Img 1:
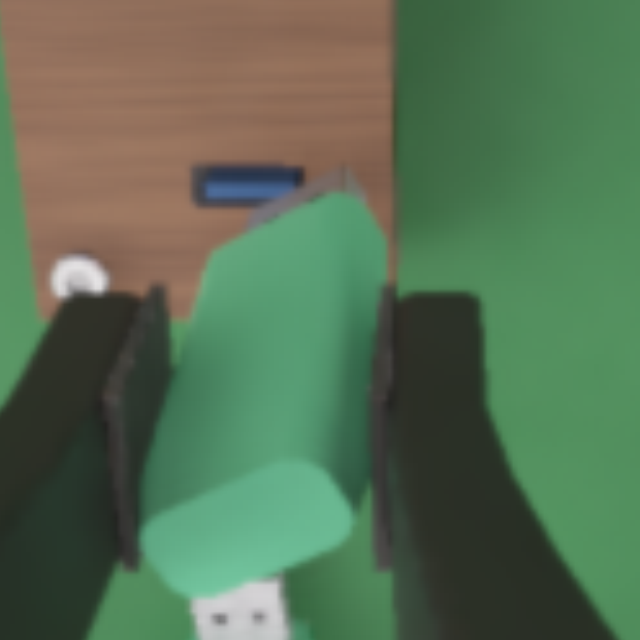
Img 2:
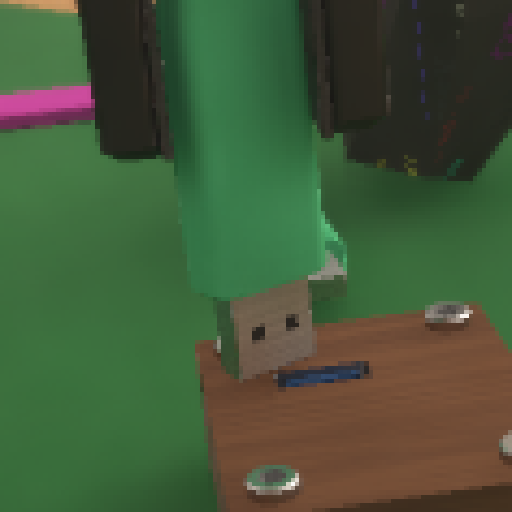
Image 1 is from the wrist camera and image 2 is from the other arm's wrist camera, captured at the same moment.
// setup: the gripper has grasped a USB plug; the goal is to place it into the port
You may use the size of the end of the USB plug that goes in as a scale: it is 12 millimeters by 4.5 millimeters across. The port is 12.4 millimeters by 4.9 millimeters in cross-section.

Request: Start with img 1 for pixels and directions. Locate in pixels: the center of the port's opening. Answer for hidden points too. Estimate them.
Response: [248, 186]
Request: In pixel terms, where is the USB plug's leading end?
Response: [307, 204]
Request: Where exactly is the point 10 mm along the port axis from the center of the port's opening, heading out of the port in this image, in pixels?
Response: [235, 224]
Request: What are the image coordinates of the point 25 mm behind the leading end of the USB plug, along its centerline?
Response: [284, 327]
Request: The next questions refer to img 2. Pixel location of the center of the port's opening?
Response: [322, 374]
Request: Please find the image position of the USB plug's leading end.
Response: [270, 364]
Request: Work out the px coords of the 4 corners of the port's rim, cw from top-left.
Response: [273, 373], [366, 360], [373, 376], [278, 389]
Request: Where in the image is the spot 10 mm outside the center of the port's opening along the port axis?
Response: [315, 304]
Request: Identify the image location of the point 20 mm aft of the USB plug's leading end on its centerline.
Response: [252, 219]
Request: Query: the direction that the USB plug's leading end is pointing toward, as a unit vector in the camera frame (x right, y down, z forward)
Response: [0.13, 0.95, 0.30]
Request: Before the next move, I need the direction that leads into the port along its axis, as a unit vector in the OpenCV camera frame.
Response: [0.12, 0.93, 0.35]
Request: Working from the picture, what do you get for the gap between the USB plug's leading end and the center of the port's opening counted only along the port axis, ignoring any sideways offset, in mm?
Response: 2.0
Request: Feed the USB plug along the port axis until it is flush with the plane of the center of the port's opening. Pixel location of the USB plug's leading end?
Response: [271, 377]
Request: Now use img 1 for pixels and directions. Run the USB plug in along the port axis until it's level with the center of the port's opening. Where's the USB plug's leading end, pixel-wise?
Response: [309, 197]
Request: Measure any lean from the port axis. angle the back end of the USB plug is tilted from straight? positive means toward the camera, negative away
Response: -3°
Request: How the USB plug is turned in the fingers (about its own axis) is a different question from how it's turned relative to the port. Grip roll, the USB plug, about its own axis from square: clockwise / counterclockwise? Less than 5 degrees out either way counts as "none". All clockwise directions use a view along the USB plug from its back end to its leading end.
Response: counterclockwise
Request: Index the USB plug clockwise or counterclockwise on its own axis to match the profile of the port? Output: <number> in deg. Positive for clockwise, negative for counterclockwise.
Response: +28
